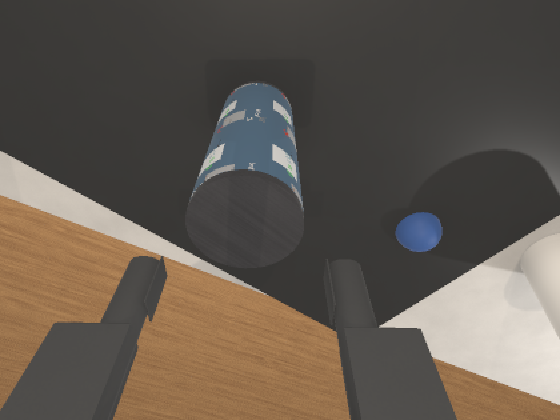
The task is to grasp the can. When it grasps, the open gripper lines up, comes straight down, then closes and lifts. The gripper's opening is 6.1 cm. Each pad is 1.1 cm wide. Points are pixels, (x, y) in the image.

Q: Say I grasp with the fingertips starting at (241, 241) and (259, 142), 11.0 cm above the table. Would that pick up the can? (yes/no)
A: yes
